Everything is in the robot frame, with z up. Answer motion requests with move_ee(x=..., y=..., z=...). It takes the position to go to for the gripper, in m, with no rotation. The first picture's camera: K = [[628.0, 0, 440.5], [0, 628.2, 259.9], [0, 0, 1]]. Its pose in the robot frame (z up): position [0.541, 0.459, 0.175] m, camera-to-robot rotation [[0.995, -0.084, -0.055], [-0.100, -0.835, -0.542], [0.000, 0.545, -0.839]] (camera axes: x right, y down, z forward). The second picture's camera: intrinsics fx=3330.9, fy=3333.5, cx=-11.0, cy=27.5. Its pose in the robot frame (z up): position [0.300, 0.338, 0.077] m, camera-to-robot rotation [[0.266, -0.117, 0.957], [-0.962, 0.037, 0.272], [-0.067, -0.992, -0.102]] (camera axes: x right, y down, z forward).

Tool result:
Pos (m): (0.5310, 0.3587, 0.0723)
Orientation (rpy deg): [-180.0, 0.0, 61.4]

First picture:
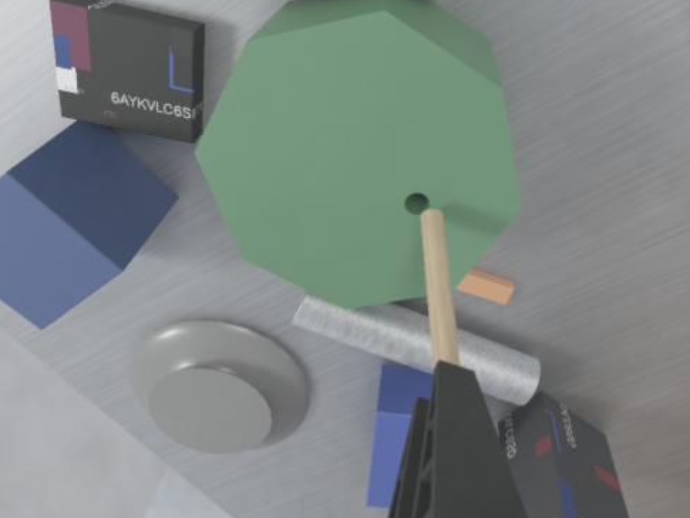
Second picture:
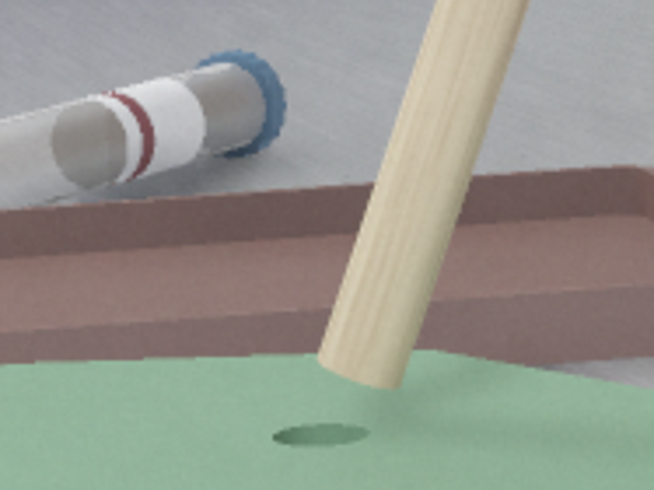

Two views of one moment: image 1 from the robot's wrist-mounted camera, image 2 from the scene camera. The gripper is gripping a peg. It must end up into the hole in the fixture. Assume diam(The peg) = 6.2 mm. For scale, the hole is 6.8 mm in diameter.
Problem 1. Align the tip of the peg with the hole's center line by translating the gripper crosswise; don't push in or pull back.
move_ee(x=0.5272, y=0.3609, z=0.0723)

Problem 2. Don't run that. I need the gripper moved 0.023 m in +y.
move_ee(x=0.5310, y=0.3817, z=0.0723)

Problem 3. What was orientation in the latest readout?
[-180.0, 0.0, 61.4]
